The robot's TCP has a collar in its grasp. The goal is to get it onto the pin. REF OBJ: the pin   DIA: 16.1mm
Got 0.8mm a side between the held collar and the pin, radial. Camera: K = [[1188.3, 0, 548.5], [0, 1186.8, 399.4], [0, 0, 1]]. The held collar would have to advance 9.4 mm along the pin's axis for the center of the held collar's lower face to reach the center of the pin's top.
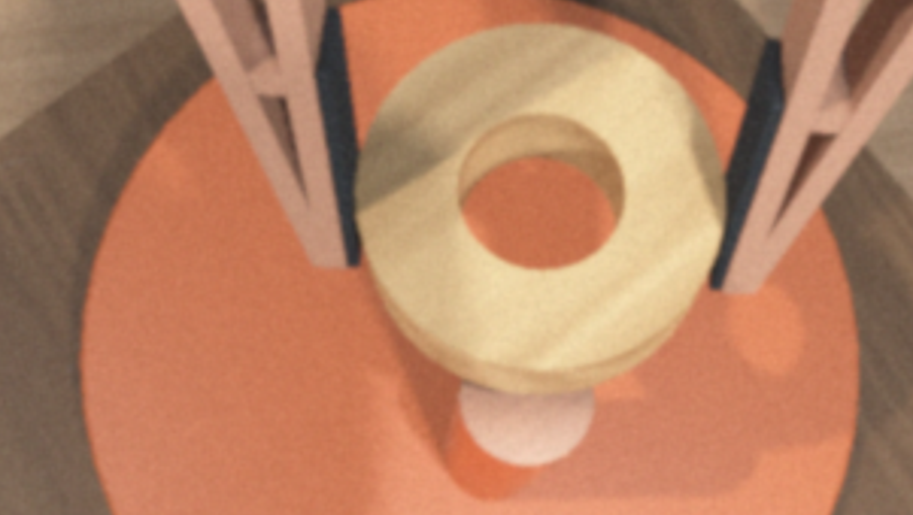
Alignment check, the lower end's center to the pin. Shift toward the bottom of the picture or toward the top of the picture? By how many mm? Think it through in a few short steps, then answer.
Lower end at (537, 229), pin at (527, 397)
Gap along the axis ≈ 9.4 mm
Pushed straight on, it lands at (529, 252)
Its miss has a component of 144.9 px toward the top of the picture
Scale that way ≈ 8.13 px/mm
Offset = 144.9 / 8.13 = 17.8 mm
So: 17.8 mm down

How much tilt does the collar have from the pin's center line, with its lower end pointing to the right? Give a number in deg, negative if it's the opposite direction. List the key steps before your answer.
Lower end at (537, 229)
10 mm back along its center line: (541, 195)
If it were straight, that would be at (548, 201)
The difference has a component of 6.8 px to the left
At about 9.44 px/mm, that's 6.8 / 9.44 = 0.7 mm
Its rear end leans asin(0.7 / 10) = 4° that way, so its lower end points to the right
So: 4
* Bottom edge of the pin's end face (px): (527, 465)
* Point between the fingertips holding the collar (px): (536, 249)
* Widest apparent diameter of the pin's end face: 135 px
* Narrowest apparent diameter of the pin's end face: 132 px
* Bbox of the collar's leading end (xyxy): [366, 75, 705, 394]
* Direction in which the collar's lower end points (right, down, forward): [-0.05, 0.23, 0.97]
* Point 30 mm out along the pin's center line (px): (560, 346)
